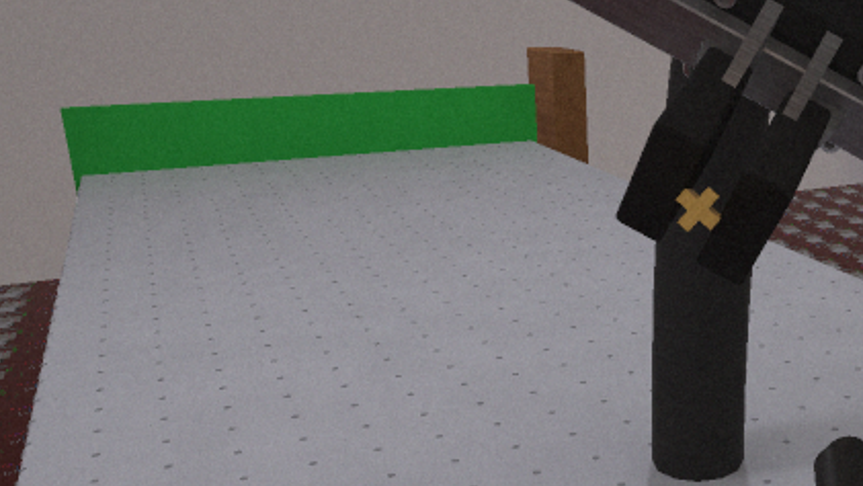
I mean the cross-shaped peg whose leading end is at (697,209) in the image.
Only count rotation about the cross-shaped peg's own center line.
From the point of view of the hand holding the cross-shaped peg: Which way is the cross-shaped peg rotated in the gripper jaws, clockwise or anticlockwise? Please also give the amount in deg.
anticlockwise, 13 degrees

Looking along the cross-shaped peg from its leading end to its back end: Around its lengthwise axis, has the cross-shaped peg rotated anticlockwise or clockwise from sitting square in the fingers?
clockwise

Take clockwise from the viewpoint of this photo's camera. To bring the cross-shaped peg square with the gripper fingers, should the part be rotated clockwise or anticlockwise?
anticlockwise

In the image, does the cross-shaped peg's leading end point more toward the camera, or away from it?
toward

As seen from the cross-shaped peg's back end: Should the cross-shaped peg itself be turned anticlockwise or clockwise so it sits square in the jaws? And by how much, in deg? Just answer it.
clockwise, 13 degrees
